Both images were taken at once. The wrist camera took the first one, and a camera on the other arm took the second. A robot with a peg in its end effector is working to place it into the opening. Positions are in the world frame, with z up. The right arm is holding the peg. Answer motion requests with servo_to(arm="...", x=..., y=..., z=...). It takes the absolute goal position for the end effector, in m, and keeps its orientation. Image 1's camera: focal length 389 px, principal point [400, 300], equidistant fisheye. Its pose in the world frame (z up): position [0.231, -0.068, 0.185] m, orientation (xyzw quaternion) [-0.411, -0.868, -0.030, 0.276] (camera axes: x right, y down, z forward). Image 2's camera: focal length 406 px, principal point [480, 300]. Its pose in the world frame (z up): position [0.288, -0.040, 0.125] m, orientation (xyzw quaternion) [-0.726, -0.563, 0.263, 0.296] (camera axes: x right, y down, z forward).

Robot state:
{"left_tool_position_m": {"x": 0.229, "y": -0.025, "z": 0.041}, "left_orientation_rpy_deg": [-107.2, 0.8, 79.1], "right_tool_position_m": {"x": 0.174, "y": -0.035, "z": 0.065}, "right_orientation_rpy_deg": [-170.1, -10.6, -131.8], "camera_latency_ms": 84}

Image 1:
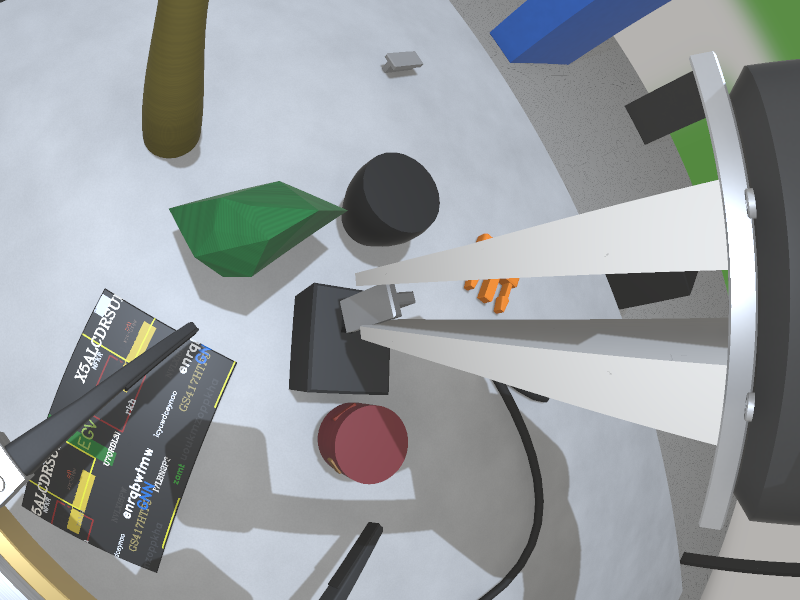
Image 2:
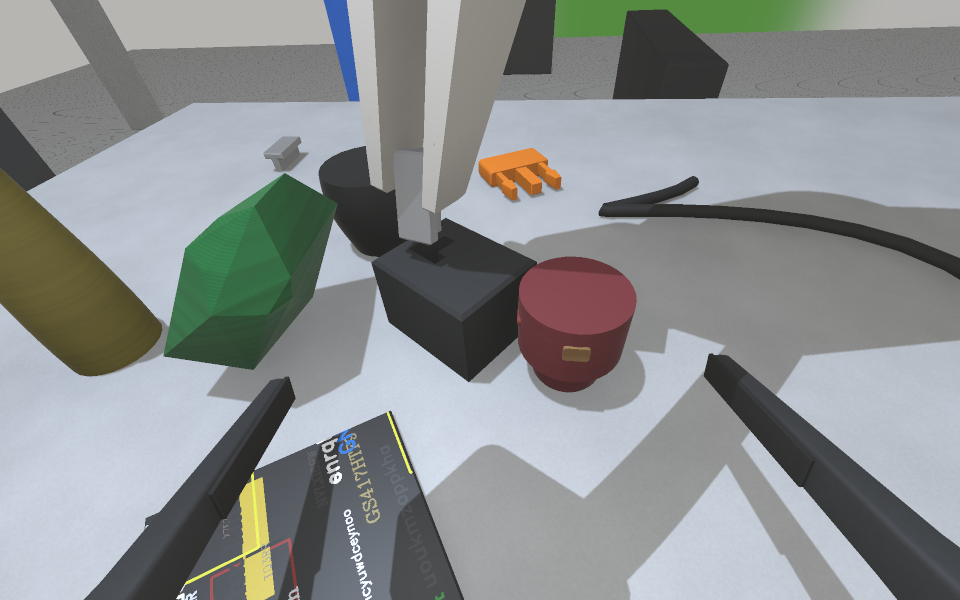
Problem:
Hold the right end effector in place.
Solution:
servo_to(arm="right", x=0.174, y=-0.035, z=0.065)
